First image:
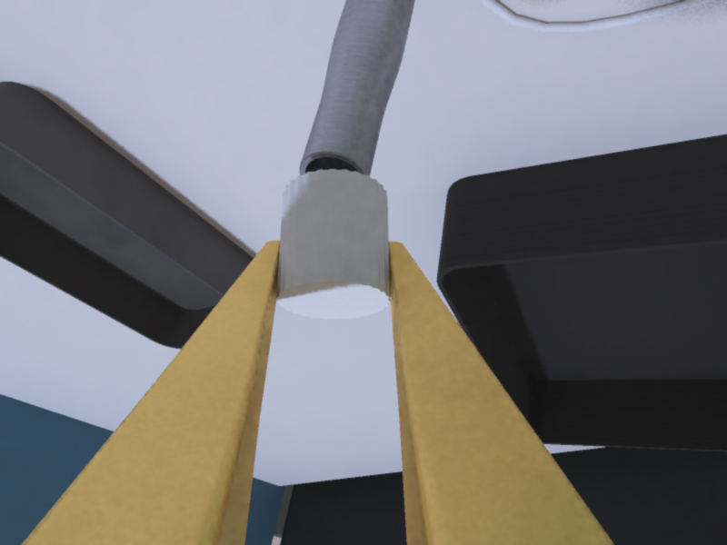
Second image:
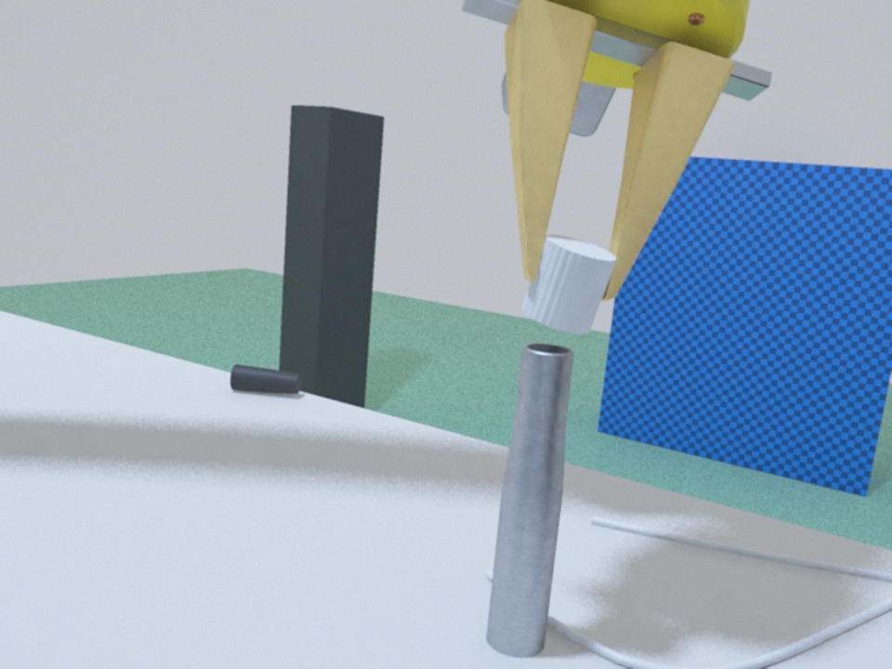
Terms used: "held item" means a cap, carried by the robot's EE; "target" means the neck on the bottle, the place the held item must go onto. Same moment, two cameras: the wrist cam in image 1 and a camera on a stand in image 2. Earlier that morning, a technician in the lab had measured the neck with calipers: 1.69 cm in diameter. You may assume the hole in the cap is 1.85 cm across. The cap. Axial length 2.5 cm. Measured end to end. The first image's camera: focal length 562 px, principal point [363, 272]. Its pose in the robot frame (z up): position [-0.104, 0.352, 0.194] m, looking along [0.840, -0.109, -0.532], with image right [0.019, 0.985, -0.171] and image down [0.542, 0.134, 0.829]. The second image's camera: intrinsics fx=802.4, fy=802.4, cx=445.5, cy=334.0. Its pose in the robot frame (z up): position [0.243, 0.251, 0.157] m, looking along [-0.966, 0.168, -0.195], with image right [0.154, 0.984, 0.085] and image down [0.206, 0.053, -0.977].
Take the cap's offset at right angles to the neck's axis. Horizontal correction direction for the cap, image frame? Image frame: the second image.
left
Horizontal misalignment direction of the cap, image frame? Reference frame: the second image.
right
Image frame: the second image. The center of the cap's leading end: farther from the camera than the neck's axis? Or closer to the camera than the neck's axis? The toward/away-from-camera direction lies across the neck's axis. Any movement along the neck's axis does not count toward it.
Farther
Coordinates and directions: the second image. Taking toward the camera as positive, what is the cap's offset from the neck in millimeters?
-5 mm
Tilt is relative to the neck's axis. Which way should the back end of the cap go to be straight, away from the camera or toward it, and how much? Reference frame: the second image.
Away from the camera, 7 degrees.
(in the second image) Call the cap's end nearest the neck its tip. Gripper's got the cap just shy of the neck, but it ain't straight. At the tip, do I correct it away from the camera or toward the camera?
Toward
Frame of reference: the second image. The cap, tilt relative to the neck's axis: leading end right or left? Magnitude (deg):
Left, 12°
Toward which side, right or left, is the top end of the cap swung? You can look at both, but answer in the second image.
right
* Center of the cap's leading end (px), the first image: [335, 197]
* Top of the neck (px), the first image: [333, 177]
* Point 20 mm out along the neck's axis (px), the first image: [315, 244]
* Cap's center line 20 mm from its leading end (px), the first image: [334, 280]
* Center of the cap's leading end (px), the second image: [555, 318]
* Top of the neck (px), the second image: [548, 348]
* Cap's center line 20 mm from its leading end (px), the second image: [576, 261]
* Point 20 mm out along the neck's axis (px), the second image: [555, 287]
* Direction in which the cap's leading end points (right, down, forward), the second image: [-0.28, 0.90, 0.33]
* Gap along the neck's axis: 9 mm
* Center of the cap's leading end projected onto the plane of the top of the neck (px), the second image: [552, 346]
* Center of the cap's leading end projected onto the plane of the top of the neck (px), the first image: [343, 167]
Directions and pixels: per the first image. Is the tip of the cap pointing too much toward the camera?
Yes
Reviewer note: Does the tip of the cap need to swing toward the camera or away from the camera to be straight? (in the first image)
The tip needs to swing 8° away from the camera.
